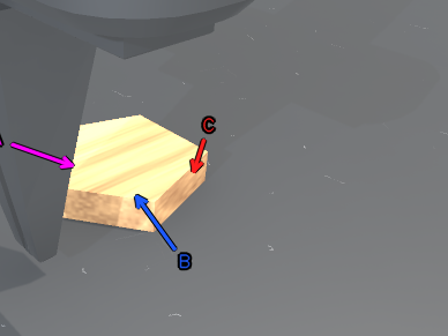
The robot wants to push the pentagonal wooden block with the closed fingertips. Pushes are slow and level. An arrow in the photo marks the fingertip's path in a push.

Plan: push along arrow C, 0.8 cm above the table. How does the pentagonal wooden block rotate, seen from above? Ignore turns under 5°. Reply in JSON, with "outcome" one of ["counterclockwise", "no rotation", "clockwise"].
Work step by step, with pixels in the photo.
The push goes from (203, 140) to (194, 170).
In the photo, it goes mostly down.
The center of mass is at (118, 168).
The push's line passes right of the center of mass.
Pushing down, right of the center of mass, turns it clockwise.
Answer: {"outcome": "clockwise"}
